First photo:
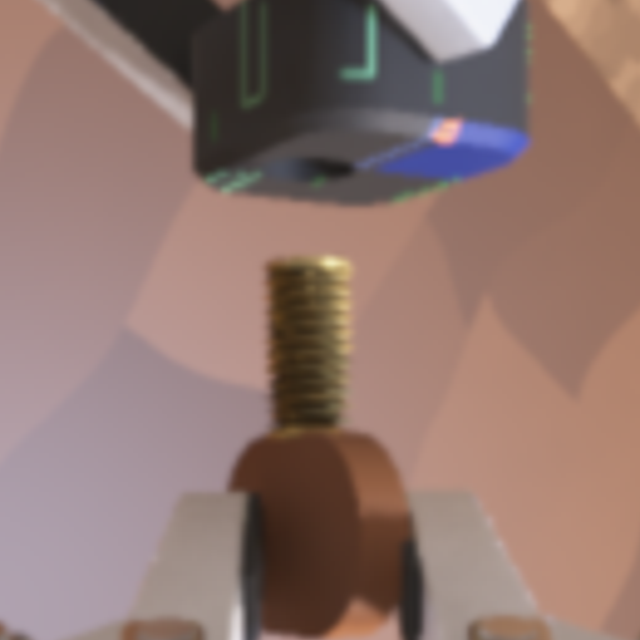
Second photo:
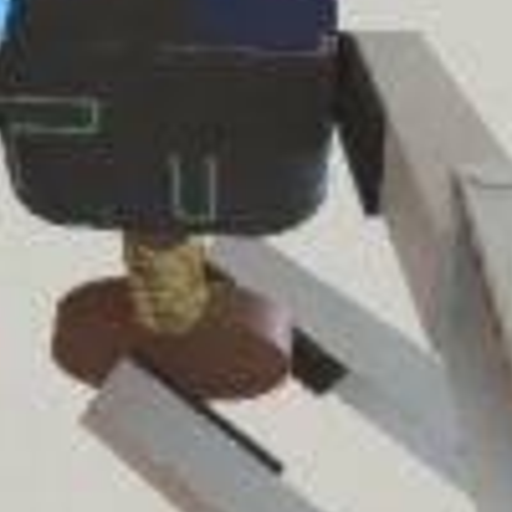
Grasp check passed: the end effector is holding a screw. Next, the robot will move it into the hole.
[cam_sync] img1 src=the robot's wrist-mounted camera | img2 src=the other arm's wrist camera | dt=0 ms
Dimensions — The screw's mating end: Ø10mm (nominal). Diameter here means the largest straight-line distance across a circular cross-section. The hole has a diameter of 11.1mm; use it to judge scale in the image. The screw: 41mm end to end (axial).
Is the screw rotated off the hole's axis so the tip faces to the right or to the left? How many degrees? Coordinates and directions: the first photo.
0 deg
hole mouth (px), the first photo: (307, 169)
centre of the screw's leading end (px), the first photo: (307, 263)
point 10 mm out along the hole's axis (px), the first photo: (307, 260)
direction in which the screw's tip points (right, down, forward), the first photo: [-0.01, -1.00, 0.01]
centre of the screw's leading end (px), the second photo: (160, 218)
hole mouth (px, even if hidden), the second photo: (156, 168)
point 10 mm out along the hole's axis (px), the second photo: (160, 216)
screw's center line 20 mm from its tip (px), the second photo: (168, 303)
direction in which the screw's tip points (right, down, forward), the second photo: [-0.05, -0.65, -0.75]
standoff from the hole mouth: 10.3 mm
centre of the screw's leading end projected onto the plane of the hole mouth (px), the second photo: (156, 168)
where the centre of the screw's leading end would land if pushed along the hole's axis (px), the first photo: (307, 169)

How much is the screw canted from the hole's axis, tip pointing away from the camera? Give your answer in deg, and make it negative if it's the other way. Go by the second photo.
0
